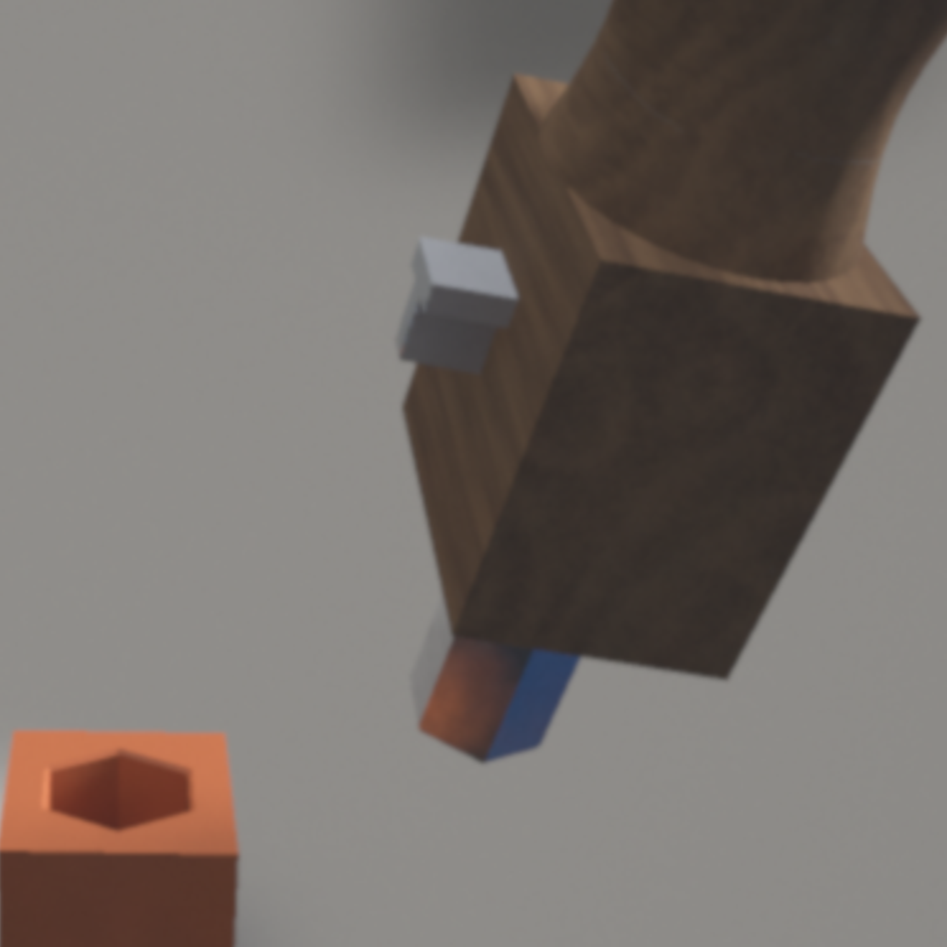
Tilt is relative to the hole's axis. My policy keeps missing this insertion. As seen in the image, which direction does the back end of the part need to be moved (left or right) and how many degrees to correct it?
Left, 12 degrees
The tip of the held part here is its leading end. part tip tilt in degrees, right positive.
-12
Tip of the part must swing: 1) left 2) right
2
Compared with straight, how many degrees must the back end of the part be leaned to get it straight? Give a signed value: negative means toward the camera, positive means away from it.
+14°
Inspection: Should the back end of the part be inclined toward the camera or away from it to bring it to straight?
The back end should be inclined 14° away from the camera.
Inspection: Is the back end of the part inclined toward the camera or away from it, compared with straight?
The back end is inclined 14° toward the camera.
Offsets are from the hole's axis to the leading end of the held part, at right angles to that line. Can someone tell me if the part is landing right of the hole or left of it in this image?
It's landing right of it.
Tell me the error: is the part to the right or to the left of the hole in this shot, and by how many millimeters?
To the right, 26 millimeters
